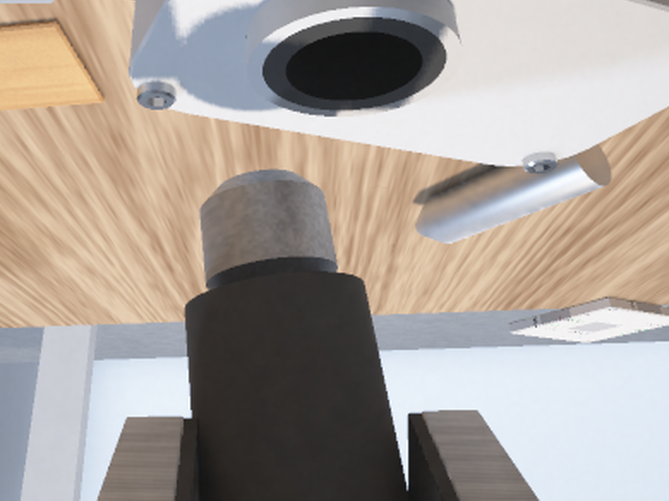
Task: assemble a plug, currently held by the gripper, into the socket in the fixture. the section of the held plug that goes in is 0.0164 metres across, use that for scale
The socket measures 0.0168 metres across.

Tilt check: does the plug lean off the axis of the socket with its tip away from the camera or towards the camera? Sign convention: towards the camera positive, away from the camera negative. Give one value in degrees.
1
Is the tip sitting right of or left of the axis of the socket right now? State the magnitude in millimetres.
left, 13 mm
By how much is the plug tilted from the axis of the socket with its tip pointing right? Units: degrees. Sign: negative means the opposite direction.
-6
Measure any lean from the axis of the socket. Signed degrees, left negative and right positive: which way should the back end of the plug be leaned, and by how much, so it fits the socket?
-6°
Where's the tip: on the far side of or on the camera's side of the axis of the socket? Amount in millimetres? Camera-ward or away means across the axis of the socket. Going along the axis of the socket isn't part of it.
far side, 14 mm
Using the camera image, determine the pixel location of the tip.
(259, 186)
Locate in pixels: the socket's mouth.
(353, 68)
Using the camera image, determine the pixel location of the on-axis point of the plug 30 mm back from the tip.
(296, 455)
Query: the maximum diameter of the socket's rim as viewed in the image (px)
137 px
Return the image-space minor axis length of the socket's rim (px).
68 px
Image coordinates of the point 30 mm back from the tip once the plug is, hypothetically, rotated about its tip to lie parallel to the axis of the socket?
(268, 458)
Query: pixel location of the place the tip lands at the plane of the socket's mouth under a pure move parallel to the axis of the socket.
(257, 123)
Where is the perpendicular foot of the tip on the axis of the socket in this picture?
(362, 137)
